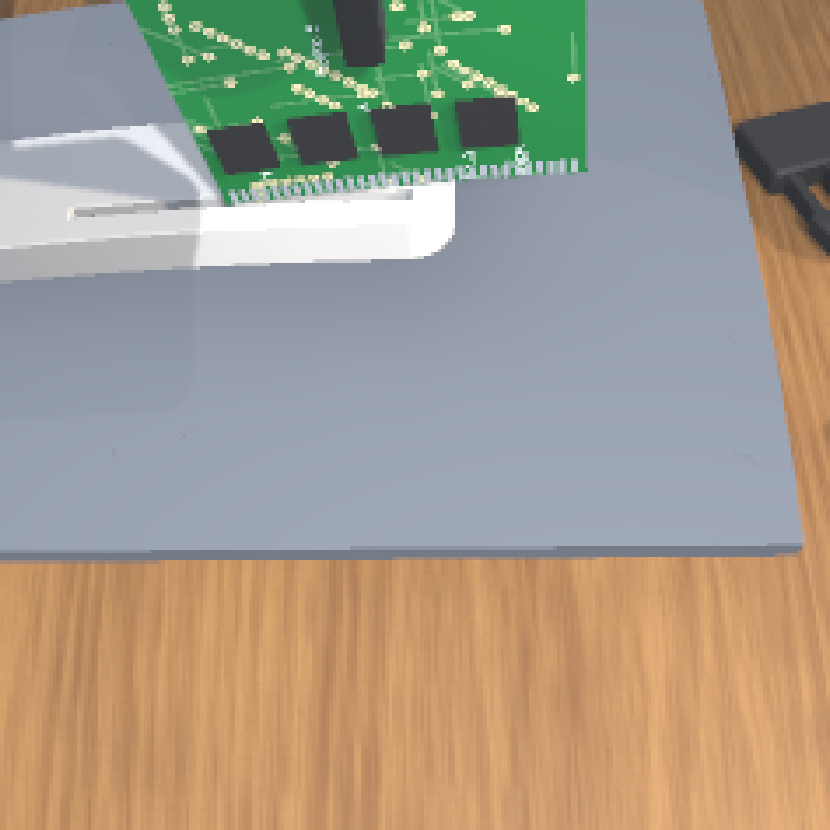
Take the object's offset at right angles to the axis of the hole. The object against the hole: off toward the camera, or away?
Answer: toward the camera
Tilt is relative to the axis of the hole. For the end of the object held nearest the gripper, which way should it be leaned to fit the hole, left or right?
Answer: right
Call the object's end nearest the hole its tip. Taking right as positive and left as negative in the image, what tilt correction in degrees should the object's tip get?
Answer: -6°
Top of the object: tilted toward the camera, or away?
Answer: Toward
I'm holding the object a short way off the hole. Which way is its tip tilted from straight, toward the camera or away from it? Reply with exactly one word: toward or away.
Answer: away
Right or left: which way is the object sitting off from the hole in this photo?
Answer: right
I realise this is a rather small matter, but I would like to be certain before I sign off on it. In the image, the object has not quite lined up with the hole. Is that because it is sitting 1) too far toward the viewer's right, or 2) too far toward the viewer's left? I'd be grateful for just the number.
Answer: 1
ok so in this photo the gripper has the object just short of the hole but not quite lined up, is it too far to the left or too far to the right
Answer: too far to the right
